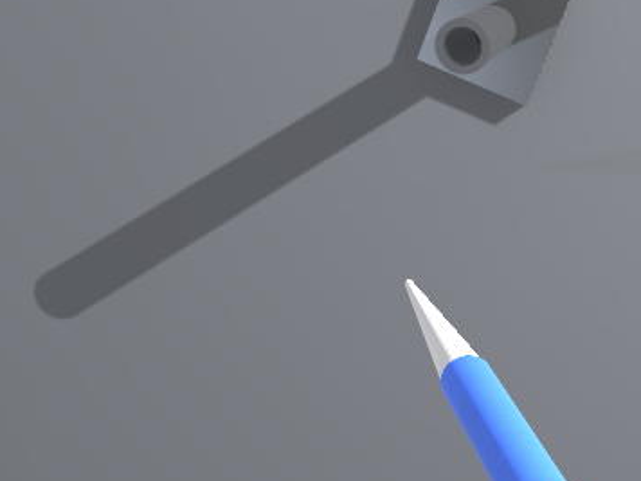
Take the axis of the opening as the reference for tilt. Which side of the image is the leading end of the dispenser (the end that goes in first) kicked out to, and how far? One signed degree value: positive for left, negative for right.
18°
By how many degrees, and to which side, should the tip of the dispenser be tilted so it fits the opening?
18° to the right
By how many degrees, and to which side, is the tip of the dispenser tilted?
18° to the left
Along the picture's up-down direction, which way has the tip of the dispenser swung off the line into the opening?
Upward
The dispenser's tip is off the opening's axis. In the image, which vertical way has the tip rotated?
Up
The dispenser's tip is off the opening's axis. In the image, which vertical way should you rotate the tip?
Down
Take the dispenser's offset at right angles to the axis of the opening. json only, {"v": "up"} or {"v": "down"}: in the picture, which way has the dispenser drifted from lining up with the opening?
{"v": "down"}
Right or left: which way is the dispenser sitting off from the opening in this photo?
left
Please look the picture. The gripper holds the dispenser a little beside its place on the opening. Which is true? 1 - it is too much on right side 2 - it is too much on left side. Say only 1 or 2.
2
